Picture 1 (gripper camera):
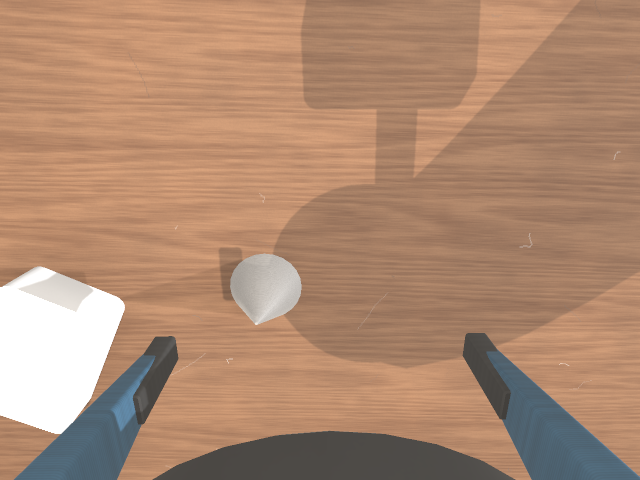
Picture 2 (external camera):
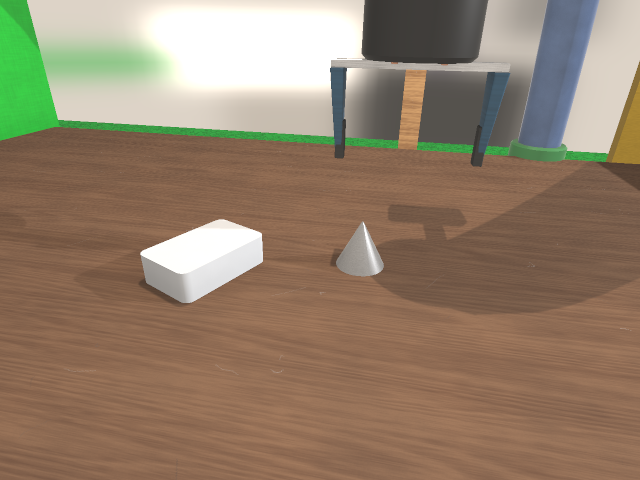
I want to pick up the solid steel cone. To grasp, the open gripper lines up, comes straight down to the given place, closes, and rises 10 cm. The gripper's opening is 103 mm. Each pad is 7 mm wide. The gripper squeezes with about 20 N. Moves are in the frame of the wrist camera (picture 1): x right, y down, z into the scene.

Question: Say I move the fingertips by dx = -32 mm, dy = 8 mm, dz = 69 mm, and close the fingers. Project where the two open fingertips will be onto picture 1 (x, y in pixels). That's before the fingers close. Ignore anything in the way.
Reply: [163, 328] and [356, 326]

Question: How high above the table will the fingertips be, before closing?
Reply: 27 mm

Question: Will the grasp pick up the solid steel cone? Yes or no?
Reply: No

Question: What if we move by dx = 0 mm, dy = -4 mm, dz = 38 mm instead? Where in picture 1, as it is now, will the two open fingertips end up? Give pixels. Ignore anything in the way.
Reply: [208, 316] and [433, 314]

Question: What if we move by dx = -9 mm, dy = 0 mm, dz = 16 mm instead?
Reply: [169, 336] and [426, 334]

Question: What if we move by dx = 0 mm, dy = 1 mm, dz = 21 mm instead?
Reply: [196, 335] and [444, 332]
